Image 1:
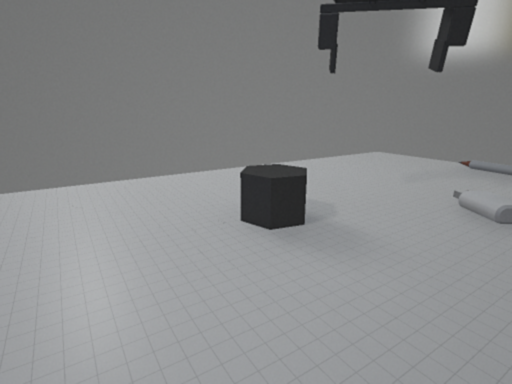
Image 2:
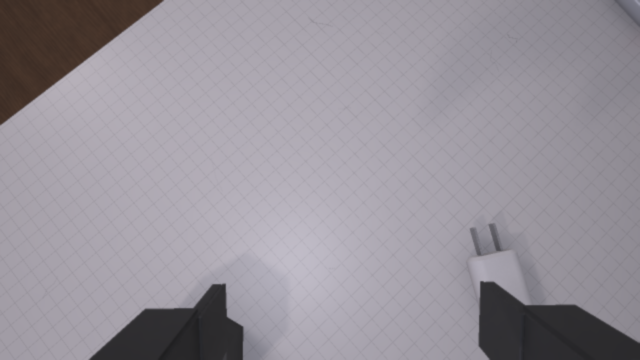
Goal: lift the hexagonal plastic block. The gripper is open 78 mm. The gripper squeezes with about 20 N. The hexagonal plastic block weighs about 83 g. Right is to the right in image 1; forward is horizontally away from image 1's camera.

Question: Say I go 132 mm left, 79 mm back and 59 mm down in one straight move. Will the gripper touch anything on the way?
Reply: No.
